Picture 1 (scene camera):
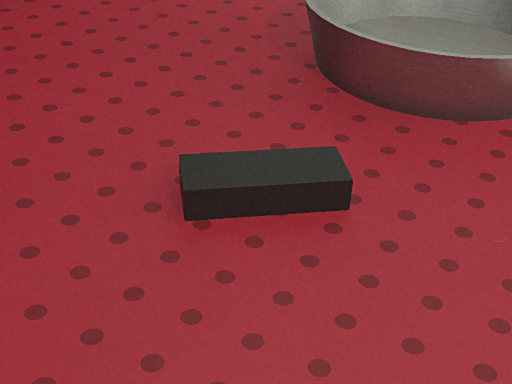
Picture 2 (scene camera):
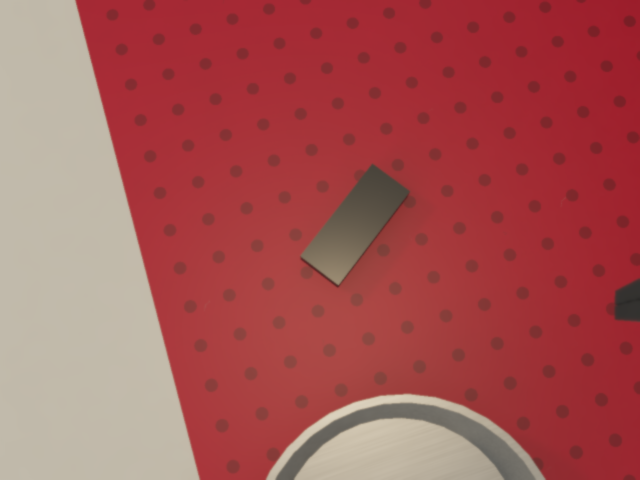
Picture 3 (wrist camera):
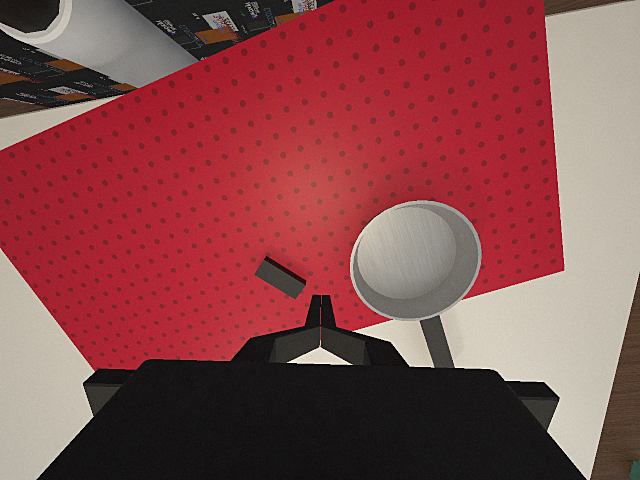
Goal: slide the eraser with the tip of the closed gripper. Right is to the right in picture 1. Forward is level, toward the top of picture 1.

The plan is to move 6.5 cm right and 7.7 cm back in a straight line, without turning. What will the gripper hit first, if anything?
Nothing
